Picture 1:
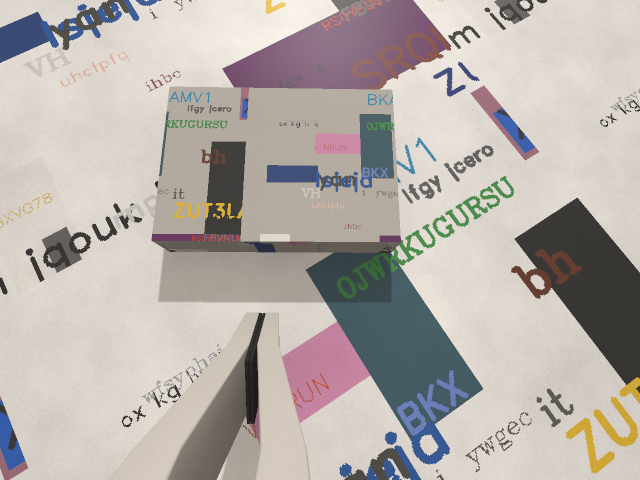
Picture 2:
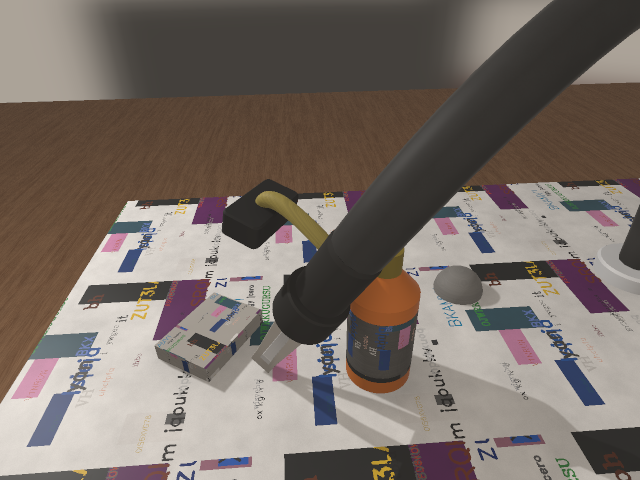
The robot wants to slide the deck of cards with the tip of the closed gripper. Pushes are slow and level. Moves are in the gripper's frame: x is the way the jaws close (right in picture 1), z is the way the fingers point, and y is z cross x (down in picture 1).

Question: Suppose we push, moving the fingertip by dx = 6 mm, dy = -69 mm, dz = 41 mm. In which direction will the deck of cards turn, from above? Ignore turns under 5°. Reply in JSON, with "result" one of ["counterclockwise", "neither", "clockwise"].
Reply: {"result": "neither"}

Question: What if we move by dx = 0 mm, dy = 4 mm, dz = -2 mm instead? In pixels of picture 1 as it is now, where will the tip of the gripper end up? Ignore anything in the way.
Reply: [262, 351]
